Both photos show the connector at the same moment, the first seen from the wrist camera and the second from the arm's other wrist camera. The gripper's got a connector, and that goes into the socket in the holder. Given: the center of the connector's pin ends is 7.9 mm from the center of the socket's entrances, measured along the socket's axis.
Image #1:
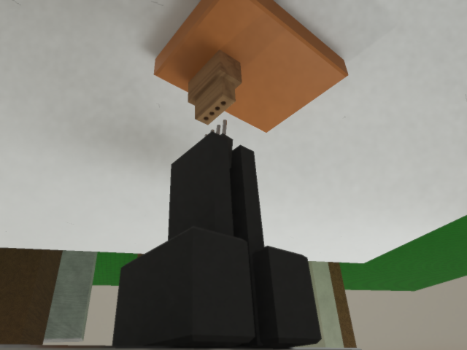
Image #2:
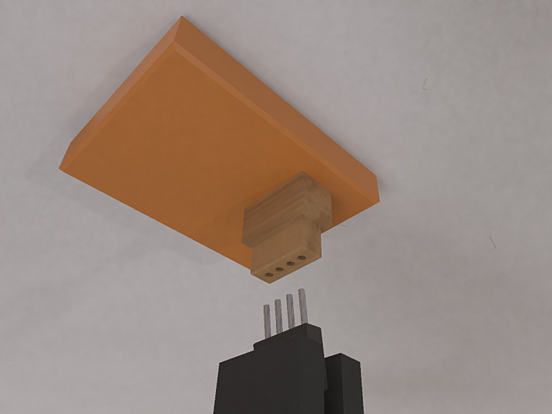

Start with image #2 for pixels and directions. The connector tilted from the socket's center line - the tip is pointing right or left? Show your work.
Tip at [283, 297]
10 mm back along its center line: [286, 343]
If it were straight, that would be at [282, 341]
The difference has a component of 4.3 px right
At about 4.91 px/mm, that's 4.3 / 4.91 = 0.9 mm
Its rear end leans asin(0.9 / 10) = 5° that way, so its tip points left
So: left

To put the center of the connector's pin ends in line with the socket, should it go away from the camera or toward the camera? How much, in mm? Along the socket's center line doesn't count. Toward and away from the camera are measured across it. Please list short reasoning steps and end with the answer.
Image #2: tip at [283, 297], socket at [285, 267]
Image #1: tip at [215, 128], socket at [214, 111]
Let g be the gap along the axis, d the offset away from image #2's camera, and s the offset to the right in image #2
s ≈ -0.2 mm
In image #2 it looks 6.6 mm out along the axis: 0.84 g + 0.54 d = 6.6
In image #1 it looks 6.0 mm out along the axis: 0.75 g - 0.65 d + 0.07 s = 6.0
Solving: g = 7.9 mm, d = -0.1 mm
So: 0.1 mm away

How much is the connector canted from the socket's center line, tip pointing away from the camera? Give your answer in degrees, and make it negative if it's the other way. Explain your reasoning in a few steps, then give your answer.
If it were straight, the connector would be seen about 61° from end-on
It's seen about 66° from end-on
Its rear end leans 66 - 61 = 5° away from the camera, so its tip points toward the camera
So: -5

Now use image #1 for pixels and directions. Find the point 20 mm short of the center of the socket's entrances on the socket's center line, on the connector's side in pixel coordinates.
[215, 156]

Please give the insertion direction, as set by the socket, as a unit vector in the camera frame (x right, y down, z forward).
[-0.05, -0.86, 0.51]

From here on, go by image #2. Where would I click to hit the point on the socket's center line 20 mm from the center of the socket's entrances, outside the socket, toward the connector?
[283, 352]

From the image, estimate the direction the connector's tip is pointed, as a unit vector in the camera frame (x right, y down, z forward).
[-0.07, -0.82, 0.57]

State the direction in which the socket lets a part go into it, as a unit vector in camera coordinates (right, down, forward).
[0.02, -0.77, 0.64]

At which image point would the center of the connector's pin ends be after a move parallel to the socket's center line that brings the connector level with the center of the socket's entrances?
[284, 267]

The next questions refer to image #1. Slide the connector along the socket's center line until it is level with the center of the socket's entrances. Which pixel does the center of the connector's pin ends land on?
[215, 111]
